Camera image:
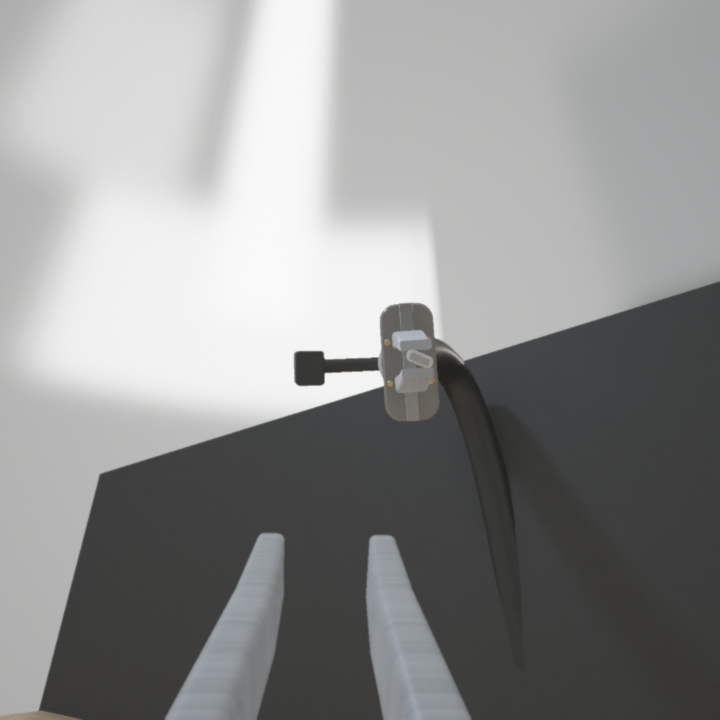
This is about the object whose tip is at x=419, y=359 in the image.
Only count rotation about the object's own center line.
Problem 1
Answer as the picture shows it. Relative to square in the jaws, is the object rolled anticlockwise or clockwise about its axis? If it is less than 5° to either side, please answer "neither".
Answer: Clockwise
